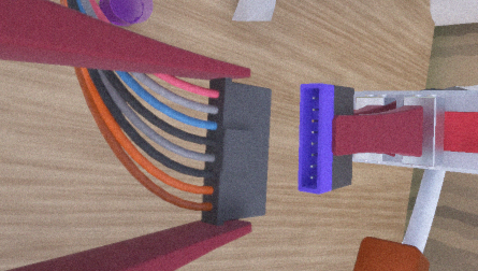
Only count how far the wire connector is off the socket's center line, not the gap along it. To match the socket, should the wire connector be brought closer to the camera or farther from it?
Farther
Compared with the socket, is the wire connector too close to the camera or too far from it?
Too close
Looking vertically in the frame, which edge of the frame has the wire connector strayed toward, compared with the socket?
The bottom edge
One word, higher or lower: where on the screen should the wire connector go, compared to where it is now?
higher
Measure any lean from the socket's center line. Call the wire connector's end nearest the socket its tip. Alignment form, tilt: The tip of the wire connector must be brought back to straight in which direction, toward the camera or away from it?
The tip must be brought back 7° away from the camera.
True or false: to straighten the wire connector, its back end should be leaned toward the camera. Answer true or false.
true
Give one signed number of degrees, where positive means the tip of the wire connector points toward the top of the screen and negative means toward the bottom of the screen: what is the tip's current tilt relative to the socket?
-5
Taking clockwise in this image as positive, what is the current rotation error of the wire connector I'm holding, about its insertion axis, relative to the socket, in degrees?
-2°
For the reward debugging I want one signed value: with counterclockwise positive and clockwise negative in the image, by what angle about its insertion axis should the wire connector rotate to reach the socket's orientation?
-2°
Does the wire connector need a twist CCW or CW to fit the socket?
It needs a 2° twist CW.
